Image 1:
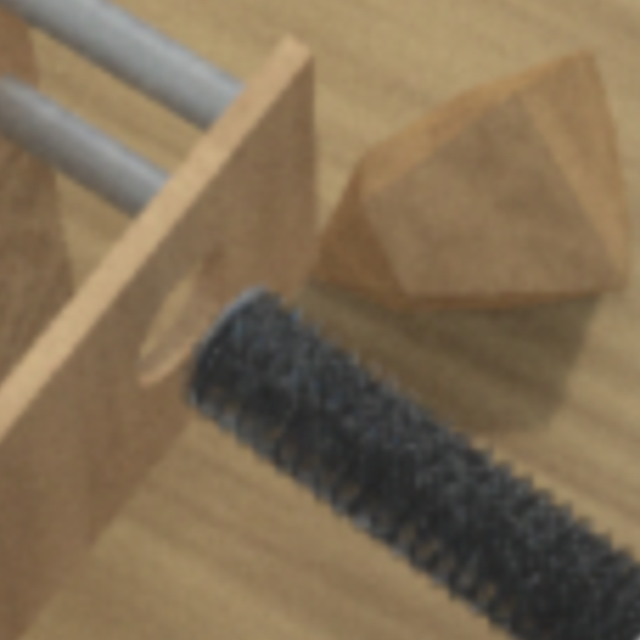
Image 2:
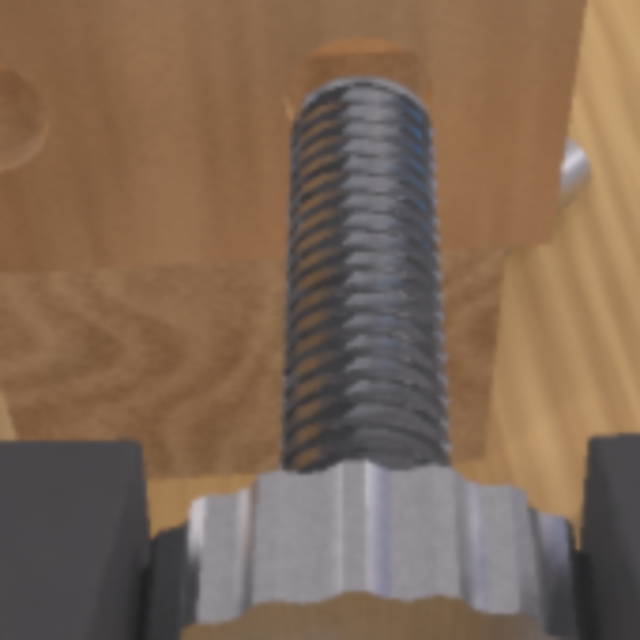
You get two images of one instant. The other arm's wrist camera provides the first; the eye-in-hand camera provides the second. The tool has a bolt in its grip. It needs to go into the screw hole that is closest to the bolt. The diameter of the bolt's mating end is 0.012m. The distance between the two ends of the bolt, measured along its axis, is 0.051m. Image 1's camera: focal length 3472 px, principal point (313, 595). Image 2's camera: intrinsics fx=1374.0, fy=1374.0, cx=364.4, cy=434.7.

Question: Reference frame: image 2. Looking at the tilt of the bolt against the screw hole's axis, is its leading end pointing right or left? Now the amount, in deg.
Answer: 3 degrees right
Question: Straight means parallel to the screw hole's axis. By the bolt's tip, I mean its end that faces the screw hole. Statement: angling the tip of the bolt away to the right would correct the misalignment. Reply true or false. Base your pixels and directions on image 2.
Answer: false
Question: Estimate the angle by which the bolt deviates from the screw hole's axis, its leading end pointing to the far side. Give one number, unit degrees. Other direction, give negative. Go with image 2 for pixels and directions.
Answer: -1
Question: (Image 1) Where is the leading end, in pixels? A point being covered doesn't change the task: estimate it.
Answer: (221, 342)
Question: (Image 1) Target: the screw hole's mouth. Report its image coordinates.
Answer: (183, 318)
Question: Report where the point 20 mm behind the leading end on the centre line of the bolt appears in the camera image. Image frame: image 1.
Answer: (420, 487)
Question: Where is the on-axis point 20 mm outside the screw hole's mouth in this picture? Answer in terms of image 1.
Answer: (390, 449)
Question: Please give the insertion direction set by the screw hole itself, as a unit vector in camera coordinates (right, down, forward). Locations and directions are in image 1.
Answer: [-0.82, -0.53, 0.23]
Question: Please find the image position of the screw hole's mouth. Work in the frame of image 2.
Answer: (358, 98)
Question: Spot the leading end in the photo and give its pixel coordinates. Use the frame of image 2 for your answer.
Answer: (361, 127)
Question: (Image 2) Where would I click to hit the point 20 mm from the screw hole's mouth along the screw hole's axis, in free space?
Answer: (375, 271)
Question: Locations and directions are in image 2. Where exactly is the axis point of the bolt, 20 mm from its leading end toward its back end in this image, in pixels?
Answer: (363, 312)
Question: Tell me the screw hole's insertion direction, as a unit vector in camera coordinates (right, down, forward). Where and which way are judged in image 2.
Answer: [-0.06, -0.80, 0.60]
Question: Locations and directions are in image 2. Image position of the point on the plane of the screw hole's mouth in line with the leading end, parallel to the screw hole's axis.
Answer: (358, 97)
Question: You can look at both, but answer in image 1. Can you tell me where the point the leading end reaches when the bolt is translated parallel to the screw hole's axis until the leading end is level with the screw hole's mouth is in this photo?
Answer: (183, 318)
